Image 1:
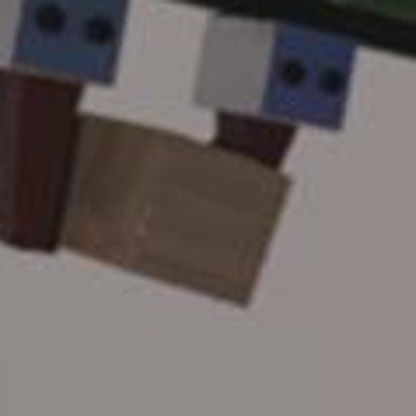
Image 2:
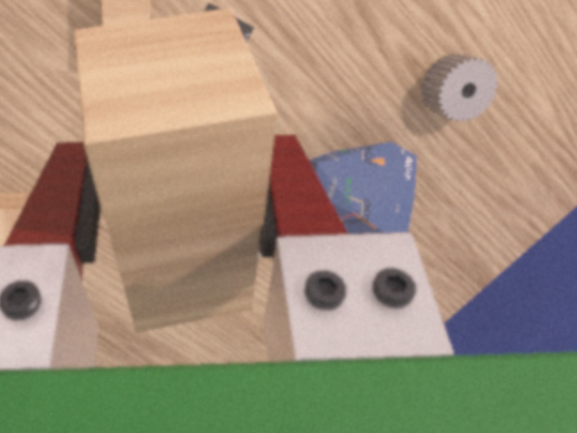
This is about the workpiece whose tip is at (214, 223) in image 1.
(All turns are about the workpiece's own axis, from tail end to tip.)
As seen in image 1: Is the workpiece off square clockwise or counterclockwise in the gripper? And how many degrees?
10.0° clockwise
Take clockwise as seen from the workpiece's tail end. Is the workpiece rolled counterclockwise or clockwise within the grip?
counterclockwise
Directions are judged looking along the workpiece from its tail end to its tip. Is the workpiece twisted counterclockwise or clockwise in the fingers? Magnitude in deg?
10.0° counterclockwise
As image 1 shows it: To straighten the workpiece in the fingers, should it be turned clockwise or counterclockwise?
counterclockwise
